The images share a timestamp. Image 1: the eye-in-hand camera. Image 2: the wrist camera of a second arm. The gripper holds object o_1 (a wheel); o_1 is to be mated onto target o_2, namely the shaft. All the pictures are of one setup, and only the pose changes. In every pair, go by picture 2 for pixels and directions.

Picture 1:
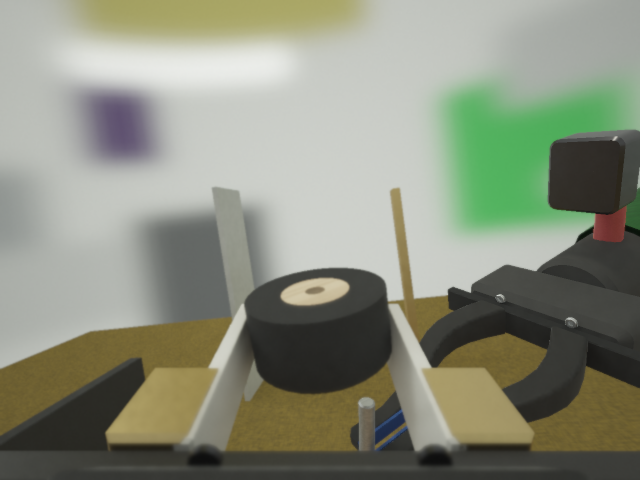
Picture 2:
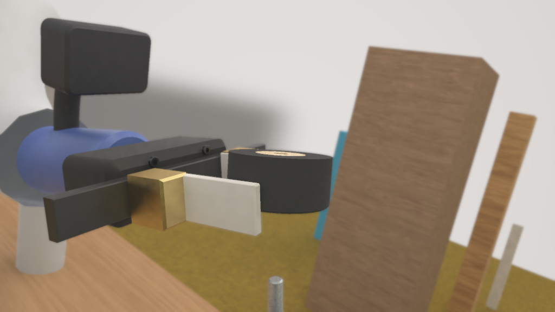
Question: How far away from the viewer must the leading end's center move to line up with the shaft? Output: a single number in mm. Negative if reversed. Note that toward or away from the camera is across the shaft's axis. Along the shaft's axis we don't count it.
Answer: -16.2

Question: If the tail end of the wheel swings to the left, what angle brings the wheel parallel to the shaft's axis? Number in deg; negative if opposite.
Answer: 4

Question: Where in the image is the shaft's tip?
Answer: [275, 279]

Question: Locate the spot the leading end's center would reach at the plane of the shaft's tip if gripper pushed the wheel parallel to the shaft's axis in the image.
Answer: [277, 260]

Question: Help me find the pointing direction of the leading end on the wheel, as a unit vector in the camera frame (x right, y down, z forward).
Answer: [-0.06, 0.99, 0.09]

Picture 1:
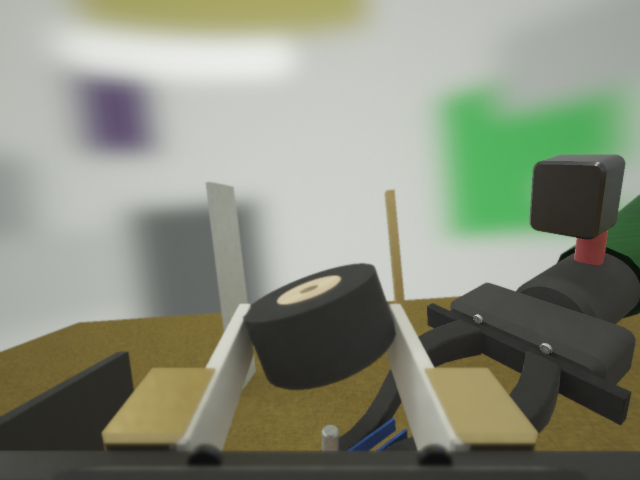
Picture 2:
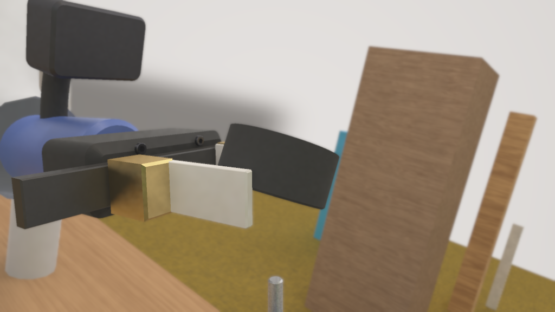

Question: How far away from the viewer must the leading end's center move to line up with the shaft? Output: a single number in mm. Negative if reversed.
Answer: -1.7

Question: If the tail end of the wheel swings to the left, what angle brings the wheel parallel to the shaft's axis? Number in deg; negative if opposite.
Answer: 17

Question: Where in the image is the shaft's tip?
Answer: [275, 279]

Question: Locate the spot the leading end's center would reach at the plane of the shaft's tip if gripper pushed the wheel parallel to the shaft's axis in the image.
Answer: [269, 276]

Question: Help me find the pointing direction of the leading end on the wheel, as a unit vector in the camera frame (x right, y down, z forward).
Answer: [-0.29, 0.96, -0.07]
